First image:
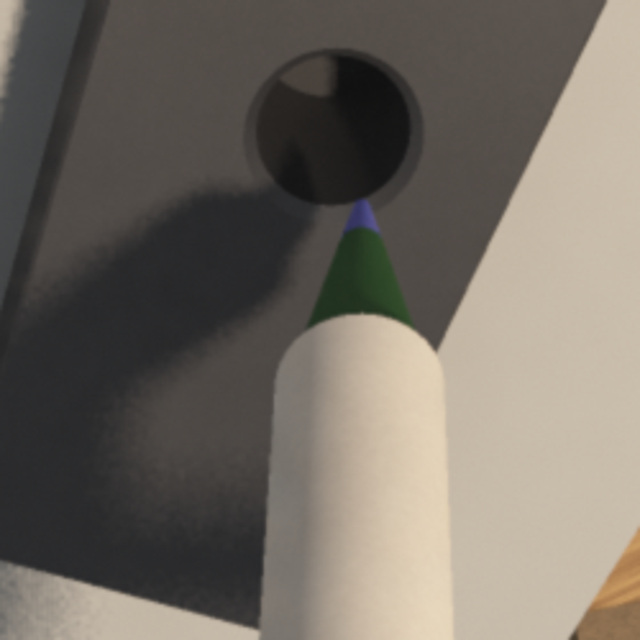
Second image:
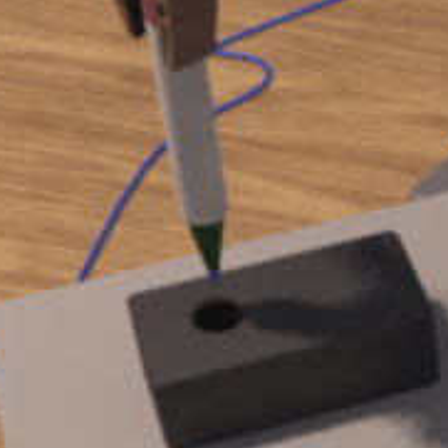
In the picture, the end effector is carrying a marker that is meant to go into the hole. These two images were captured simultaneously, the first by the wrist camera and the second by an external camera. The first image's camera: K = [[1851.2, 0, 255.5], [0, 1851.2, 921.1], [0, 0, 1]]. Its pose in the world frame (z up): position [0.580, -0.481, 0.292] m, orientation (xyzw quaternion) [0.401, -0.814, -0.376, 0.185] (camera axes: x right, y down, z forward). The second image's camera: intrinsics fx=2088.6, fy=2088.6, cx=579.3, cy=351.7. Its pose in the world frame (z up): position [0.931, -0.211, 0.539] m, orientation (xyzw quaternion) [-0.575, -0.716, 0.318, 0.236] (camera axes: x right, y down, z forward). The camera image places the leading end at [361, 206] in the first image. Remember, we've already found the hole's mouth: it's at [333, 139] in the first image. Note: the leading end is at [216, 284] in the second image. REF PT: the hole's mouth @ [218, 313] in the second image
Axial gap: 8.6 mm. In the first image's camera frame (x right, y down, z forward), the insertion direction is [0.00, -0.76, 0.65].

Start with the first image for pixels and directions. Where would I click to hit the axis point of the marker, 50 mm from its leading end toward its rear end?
[357, 540]
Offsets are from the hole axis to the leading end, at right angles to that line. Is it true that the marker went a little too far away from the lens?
Yes
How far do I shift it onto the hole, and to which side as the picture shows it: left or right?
2 mm to the left
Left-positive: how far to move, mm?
2 mm
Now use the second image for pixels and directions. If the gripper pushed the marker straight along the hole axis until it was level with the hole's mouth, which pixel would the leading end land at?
[220, 306]
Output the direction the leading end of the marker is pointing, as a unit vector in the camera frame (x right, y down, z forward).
[0.00, 0.71, 0.71]
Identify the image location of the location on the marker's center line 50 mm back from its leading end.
[194, 155]
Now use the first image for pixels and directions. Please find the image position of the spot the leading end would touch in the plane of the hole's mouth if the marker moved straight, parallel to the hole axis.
[358, 161]
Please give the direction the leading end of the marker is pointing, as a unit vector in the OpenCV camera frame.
[0.04, -0.76, 0.64]
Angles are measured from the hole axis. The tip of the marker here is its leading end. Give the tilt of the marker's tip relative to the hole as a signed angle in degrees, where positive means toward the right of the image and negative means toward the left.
+2°
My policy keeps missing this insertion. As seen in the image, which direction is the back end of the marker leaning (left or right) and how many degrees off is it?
Left, 2 degrees
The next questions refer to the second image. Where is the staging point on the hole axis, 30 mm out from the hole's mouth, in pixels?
[203, 237]
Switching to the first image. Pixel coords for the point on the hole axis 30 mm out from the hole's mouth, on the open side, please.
[343, 308]
